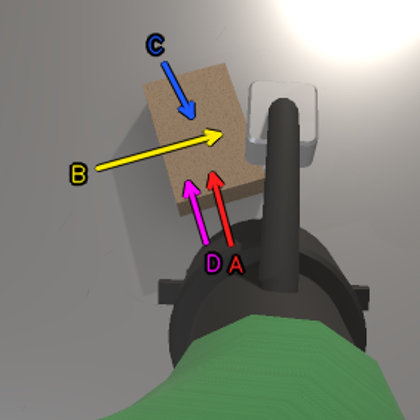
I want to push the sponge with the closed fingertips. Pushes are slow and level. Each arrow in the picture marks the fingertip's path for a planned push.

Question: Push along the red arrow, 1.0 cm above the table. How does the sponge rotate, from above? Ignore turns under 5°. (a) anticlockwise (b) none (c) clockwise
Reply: b
